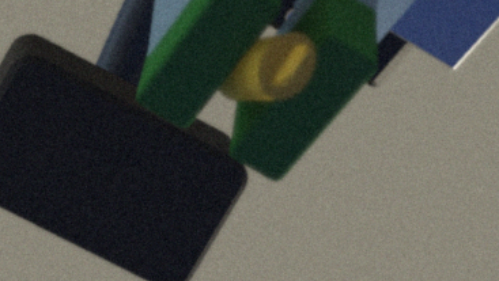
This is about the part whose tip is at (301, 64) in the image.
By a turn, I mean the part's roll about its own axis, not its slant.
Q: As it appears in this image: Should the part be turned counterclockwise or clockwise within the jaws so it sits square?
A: Counterclockwise
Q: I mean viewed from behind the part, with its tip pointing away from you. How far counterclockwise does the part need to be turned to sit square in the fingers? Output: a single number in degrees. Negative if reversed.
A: -4.9
